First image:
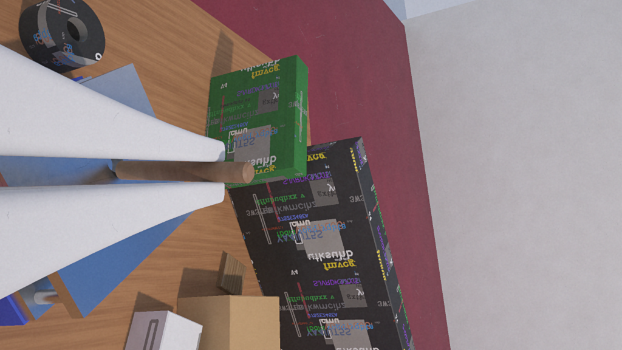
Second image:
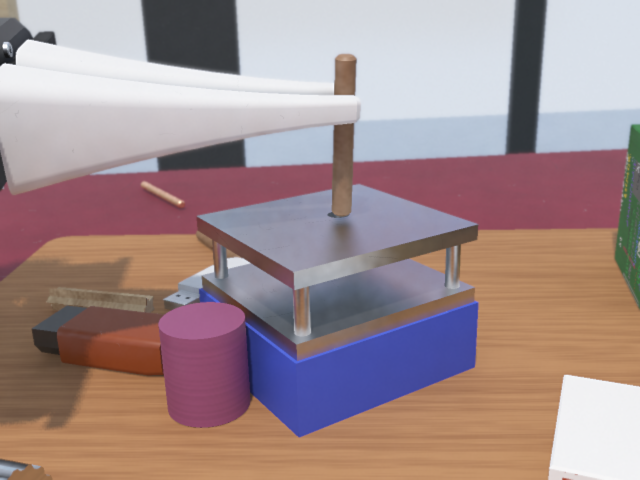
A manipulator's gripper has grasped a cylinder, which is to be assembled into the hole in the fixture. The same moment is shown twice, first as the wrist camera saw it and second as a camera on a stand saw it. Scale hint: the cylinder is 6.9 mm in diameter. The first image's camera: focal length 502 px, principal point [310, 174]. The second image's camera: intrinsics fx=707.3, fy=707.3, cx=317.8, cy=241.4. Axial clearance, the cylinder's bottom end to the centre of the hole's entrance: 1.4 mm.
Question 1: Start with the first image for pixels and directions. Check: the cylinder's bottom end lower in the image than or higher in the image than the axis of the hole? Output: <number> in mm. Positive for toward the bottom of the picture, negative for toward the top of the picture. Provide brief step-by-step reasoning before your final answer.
Leading end at [120, 170], hole at [115, 161]
Gap along the axis ≈ 1.4 mm
Pushed straight in, it lands at [117, 170]
Its miss has a component of 9.2 px toward the bottom of the picture
Scale that way ≈ 2.74 px/mm
Offset = 9.2 / 2.74 = 3.4 mm
Answer: +3.4
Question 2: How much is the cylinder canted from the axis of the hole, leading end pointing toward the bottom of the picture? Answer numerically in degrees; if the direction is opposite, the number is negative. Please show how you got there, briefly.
Leading end at [120, 170]
50 mm back along its center line: [238, 172]
If it were straight, that would be at [235, 147]
The difference has a component of 25.0 px toward the bottom of the picture
At about 3.07 px/mm, that's 25.0 / 3.07 = 8.1 mm
Its rear end leans asin(8.1 / 50) = 9° that way, so its leading end points toward the top of the picture
Answer: -9
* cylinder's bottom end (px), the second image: [341, 213]
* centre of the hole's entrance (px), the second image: [338, 214]
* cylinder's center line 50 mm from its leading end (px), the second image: [345, 70]
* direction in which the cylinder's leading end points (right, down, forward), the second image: [-0.01, 0.88, 0.48]
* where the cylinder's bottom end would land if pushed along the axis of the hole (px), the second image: [341, 217]
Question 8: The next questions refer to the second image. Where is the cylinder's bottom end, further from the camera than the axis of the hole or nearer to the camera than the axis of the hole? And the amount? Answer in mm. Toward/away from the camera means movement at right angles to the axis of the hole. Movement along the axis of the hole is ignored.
nearer, 3.2 mm
